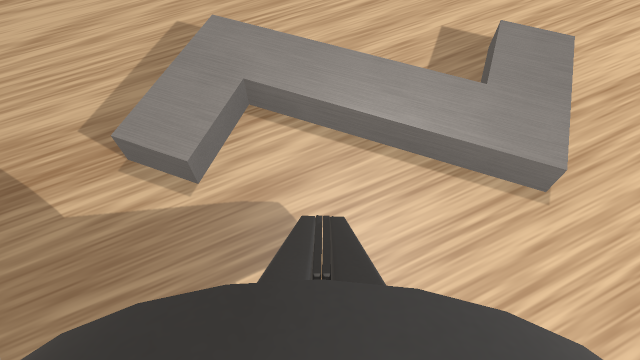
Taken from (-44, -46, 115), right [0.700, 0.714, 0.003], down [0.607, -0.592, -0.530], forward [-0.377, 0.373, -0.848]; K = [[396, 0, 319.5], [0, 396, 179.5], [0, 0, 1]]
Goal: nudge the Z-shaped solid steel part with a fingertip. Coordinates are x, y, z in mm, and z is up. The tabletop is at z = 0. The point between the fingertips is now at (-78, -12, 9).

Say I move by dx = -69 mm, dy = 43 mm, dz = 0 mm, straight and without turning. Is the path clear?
No

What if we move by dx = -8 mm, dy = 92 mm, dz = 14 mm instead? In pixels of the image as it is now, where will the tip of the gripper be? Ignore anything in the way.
(491, 34)
